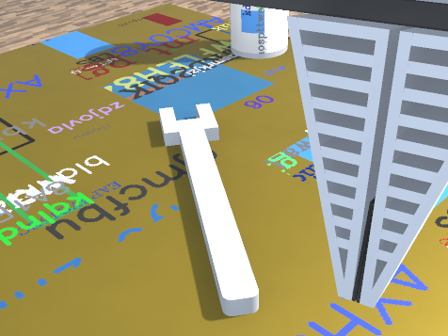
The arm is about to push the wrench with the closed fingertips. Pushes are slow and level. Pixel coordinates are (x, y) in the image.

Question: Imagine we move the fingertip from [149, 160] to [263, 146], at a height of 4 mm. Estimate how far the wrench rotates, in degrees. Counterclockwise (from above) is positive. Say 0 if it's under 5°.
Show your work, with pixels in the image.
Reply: In the image, it goes mostly right.
The center of mass is at [204, 177].
The push's line passes above the center of mass.
Pushing right, above the center of mass, turns it clockwise.
Answer: -32
